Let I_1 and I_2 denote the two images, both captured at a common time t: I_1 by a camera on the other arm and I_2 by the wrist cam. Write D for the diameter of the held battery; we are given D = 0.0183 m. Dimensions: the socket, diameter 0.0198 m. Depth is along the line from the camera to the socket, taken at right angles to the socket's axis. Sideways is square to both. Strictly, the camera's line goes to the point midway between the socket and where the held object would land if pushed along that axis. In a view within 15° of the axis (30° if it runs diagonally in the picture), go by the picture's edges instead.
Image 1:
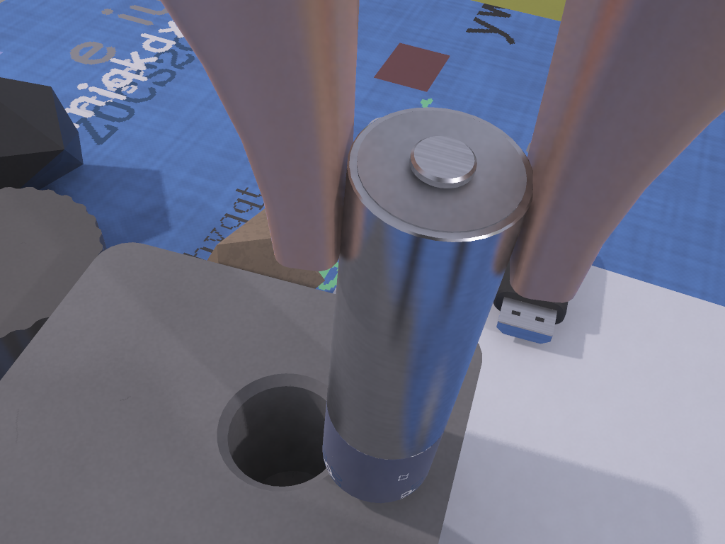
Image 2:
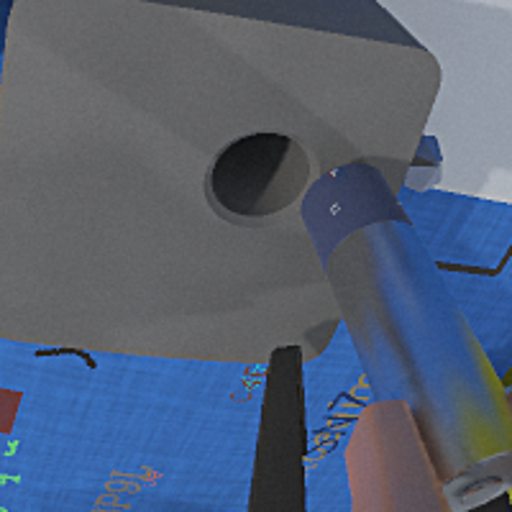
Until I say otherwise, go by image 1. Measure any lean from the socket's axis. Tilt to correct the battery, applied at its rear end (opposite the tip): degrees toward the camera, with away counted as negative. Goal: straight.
-5°

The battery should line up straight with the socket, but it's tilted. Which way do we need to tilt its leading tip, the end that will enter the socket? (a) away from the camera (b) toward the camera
b

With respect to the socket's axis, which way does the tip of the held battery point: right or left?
left

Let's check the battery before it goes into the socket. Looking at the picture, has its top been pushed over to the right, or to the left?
Right

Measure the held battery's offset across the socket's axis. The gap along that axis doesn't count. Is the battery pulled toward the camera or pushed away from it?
pulled

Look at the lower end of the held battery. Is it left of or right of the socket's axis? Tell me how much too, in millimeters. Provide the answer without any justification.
right, 15.8 mm
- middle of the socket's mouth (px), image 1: (284, 428)
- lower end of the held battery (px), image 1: (377, 449)
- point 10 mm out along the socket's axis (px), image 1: (281, 397)
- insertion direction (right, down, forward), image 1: [-0.04, 0.67, 0.74]
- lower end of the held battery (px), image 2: (344, 199)
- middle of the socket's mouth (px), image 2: (262, 180)
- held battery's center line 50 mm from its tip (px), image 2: (442, 405)
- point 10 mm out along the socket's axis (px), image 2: (272, 211)
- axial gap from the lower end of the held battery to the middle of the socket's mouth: 3.0 mm
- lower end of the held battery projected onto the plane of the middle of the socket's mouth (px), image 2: (340, 190)
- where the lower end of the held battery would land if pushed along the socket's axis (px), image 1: (376, 458)

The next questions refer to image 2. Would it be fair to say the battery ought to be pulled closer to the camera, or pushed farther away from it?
pulled

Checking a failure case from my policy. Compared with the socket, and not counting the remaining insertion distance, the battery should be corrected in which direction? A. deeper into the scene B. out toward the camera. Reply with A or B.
B
